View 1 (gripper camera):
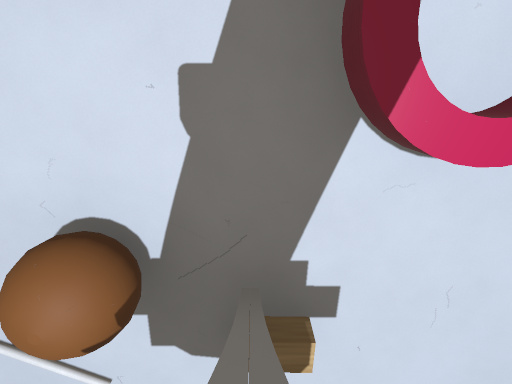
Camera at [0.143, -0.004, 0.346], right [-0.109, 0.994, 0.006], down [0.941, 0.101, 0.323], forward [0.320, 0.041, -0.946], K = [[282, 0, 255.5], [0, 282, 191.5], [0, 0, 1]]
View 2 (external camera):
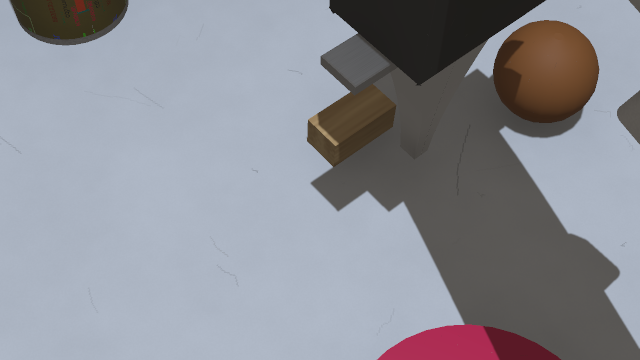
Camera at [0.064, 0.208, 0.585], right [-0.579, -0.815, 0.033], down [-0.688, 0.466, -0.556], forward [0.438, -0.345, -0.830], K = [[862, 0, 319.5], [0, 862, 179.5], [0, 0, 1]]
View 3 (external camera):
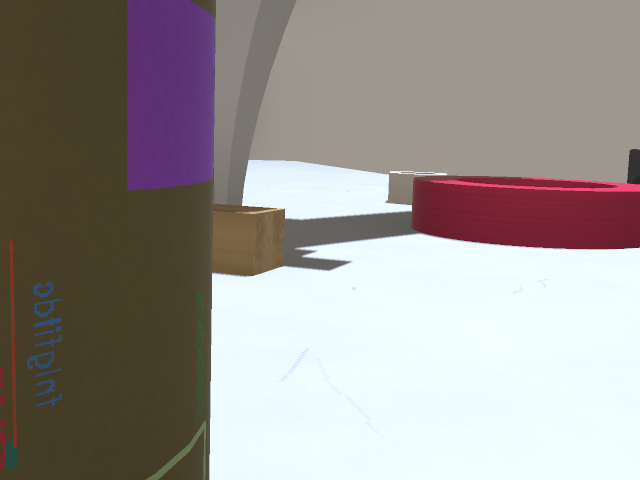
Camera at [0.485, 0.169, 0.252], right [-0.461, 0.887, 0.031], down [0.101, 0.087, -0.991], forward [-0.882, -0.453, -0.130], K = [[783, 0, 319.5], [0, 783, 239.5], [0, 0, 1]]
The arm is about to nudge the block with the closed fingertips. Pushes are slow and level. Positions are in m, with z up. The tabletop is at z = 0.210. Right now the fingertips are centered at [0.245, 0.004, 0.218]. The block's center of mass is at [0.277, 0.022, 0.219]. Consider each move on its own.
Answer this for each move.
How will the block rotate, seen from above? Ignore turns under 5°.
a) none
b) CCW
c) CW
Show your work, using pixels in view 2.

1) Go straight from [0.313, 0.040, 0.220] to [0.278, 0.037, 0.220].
Center of mass: [351, 123]
Path: [285, 95] to [326, 134]
Looking along the push, its line passes 0.016 m right of the center of mass.
Pushing on the right turns it counterclockwise.
Answer: b

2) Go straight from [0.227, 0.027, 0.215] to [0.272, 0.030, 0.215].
Center of mass: [351, 123]
Path: [401, 197] to [344, 141]
Looking along the push, its line passes 0.008 m left of the center of mass.
Pushing on the left turns it clockwise.
Answer: c

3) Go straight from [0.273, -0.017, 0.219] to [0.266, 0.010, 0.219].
Center of mass: [351, 123]
Path: [412, 97] to [381, 128]
Looking along the push, its line passes 0.014 m left of the center of mass.
Pushing on the left turns it clockwise.
Answer: c

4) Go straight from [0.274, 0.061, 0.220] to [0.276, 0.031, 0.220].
Center of mass: [351, 123]
Path: [294, 161] to [337, 132]
The line of the push goes through the center of mass.
That leaves almost no lever to turn it.
Answer: a

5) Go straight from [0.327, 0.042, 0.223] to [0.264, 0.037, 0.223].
Center of mass: [351, 123]
Path: [267, 76] to [343, 148]
Looking along the push, its line passes 0.016 m right of the center of mass.
Pushing on the right turns it counterclockwise.
Answer: b

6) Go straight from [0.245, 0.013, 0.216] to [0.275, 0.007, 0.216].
Center of mass: [351, 123]
Path: [399, 160] to [375, 118]
Looking along the push, its line passes 0.015 m right of the center of mass.
Pushing on the right turns it counterclockwise.
Answer: b
